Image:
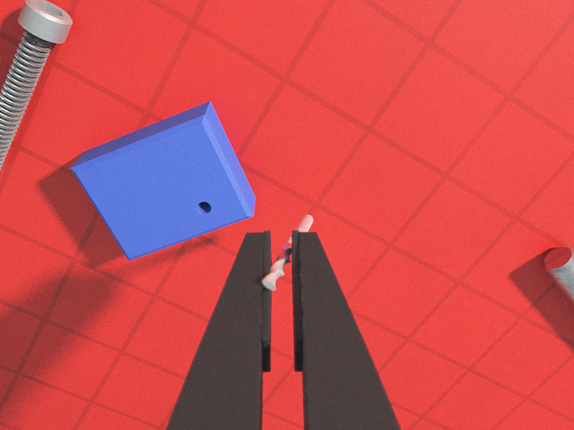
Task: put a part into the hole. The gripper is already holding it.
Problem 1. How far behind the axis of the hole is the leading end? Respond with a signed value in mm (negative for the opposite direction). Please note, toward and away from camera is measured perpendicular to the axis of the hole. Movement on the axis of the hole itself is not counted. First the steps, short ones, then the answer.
Leading end at (307,219), hole at (204,208)
Gap along the axis ≈ 9.1 mm
Pushed straight in, it lands at (306,205)
Its miss has a component of 11.4 px toward the viewer
Scale that way ≈ 2.98 px/mm
Offset = 11.4 / 2.98 = 3.8 mm
Final answer: -3.8
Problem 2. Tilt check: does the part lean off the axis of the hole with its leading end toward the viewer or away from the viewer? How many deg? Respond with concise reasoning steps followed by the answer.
Leading end at (307,219)
50 mm back along its center line: (269,285)
If it were straight, that would be at (319,334)
The difference has a component of 38.8 px toward the viewer
At about 4.01 px/mm, that's 38.8 / 4.01 = 9.7 mm
Its tail end leans asin(9.7 / 50) = 11° that way, so its leading end points away from the viewer
Final answer: away, 11°
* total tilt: 17°
